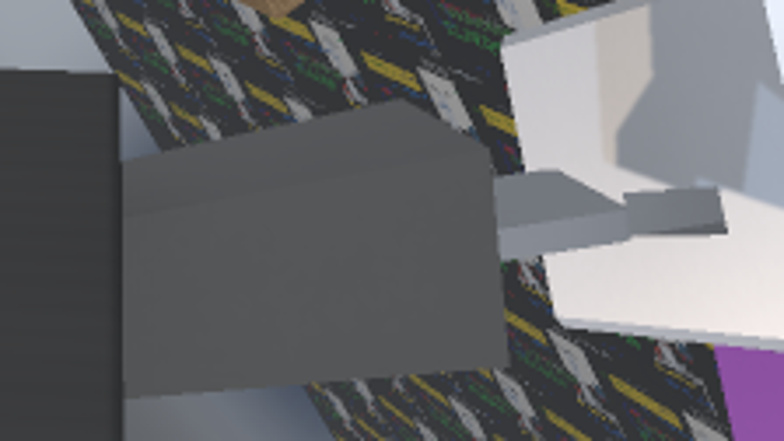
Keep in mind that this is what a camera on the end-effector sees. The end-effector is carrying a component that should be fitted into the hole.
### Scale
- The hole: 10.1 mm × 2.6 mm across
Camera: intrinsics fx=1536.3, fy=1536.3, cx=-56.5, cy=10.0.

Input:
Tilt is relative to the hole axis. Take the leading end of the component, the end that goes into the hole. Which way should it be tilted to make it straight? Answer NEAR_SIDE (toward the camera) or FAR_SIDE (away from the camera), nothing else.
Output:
FAR_SIDE
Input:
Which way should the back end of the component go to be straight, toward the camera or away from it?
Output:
Toward the camera, by 3°.
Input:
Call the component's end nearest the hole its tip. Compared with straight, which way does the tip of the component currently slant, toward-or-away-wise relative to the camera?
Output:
Toward the camera
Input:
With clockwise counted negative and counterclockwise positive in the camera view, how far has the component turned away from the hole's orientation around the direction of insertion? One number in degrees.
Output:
-17°
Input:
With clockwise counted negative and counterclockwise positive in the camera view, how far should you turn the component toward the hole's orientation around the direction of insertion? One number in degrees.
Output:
+17°
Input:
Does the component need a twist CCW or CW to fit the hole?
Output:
It needs a 17° twist CCW.
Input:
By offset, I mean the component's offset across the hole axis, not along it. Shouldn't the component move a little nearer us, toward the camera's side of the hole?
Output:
Yes
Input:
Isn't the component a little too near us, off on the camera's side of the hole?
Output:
No
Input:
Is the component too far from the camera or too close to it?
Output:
Too far from the camera, by 3.2 mm.
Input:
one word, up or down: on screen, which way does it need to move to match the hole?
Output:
down
